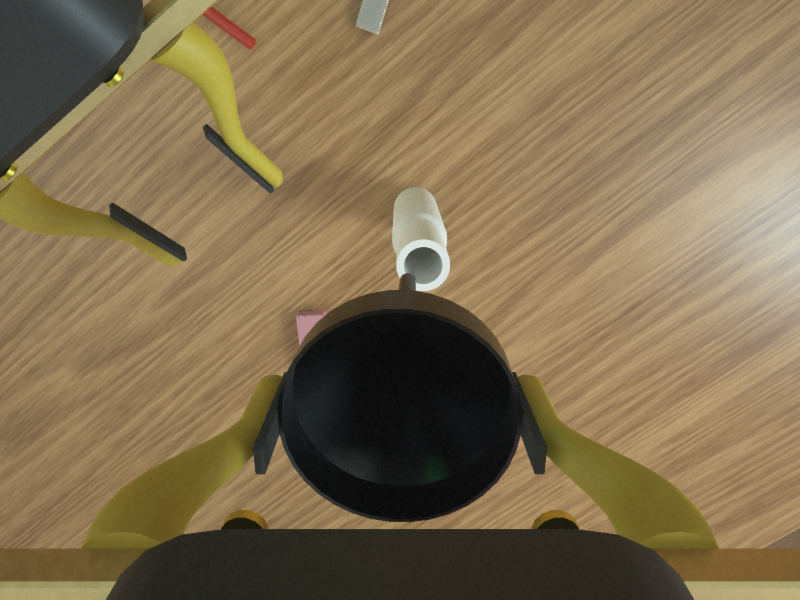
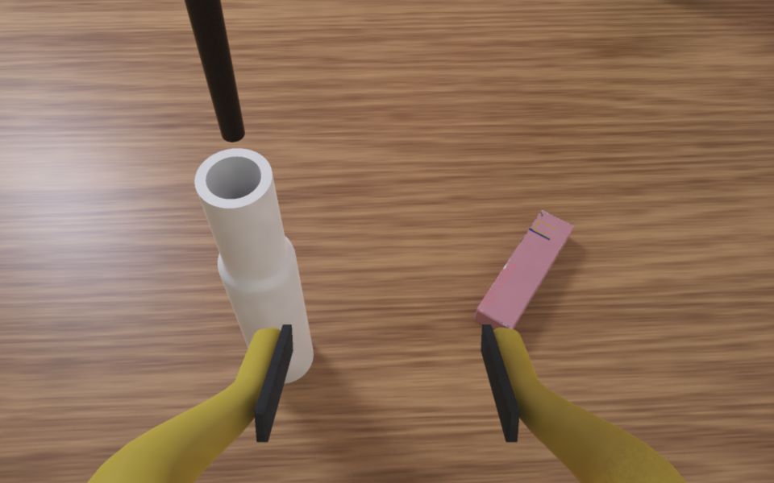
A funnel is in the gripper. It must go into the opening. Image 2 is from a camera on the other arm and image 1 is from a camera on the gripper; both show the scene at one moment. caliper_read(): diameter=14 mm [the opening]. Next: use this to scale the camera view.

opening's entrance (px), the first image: [423, 265]
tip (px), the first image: [407, 280]
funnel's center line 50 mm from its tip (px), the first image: [403, 343]
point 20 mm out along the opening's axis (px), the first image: [425, 282]
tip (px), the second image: [233, 133]
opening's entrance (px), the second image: [233, 177]
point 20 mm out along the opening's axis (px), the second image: [218, 121]
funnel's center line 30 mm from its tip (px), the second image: [208, 23]
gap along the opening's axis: 20.9 mm
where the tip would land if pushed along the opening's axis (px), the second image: [248, 190]
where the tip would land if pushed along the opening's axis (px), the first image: [407, 263]
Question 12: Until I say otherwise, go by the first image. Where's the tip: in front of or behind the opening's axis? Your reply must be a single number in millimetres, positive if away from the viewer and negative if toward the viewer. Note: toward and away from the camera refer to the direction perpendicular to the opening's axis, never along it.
-1.5
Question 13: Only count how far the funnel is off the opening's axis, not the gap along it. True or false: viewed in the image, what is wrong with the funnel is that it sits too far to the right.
False
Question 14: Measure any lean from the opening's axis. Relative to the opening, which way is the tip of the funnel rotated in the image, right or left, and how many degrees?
Right, 2 degrees
